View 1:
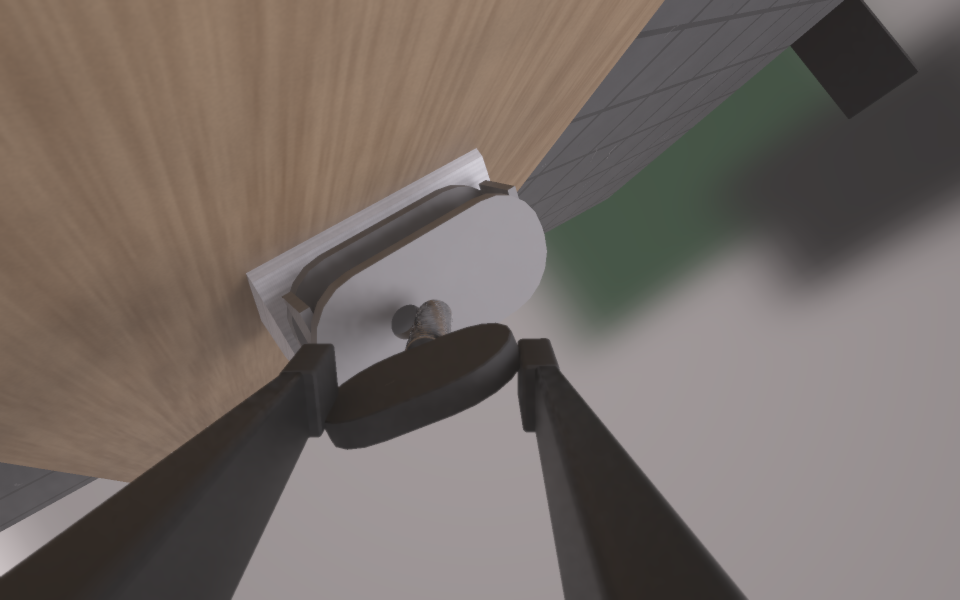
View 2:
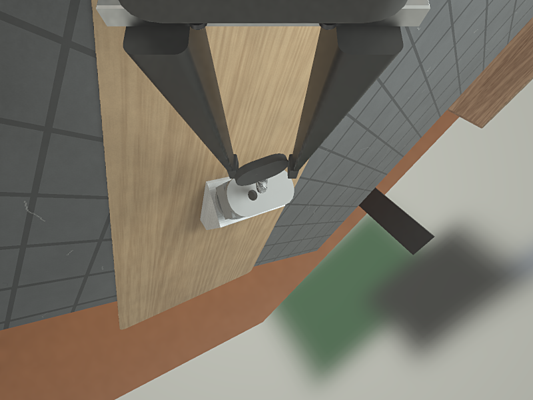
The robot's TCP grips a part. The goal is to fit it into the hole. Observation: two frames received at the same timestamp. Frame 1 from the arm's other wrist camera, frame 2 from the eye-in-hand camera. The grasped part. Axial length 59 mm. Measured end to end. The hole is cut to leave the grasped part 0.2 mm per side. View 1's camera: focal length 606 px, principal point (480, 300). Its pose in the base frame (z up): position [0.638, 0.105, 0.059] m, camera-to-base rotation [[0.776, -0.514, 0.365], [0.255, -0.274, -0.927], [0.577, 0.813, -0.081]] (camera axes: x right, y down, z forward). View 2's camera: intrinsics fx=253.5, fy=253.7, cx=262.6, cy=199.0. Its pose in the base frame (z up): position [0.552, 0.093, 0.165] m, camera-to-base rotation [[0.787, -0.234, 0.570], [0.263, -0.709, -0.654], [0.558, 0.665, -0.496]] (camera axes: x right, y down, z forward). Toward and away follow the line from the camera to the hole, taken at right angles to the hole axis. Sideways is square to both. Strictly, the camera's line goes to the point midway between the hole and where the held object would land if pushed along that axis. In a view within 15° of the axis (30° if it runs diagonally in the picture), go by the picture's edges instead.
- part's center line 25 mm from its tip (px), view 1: (427, 347)
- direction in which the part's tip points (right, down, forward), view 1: [0.00, -0.27, 0.96]
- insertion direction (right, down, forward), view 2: [-0.55, 0.17, 0.82]
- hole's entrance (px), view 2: (252, 195)
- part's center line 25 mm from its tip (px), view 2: (261, 179)
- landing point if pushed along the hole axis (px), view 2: (255, 190)
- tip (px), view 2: (261, 188)
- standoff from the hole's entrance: 11.0 mm
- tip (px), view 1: (434, 316)
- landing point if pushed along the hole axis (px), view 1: (416, 305)
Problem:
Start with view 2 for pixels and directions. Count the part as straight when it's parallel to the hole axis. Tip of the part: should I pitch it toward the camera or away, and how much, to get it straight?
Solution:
Toward, 29°
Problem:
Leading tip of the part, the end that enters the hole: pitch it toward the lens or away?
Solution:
Toward the lens
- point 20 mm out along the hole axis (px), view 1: (442, 344)
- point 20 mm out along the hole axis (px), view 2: (264, 191)
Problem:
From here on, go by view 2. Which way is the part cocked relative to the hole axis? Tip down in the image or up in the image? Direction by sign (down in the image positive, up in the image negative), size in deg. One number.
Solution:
17
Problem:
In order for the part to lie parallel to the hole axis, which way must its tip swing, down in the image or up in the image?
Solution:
up
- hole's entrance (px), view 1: (407, 322)
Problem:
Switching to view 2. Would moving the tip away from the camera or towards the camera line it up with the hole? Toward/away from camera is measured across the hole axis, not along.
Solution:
towards
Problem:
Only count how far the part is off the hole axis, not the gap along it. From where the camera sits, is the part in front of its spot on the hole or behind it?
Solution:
behind
